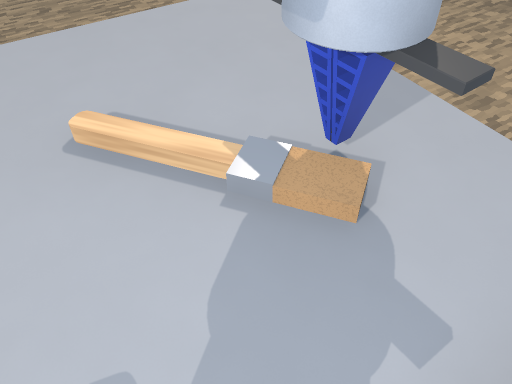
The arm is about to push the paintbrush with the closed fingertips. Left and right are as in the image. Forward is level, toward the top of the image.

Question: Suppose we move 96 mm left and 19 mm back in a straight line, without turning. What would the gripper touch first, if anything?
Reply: The paintbrush
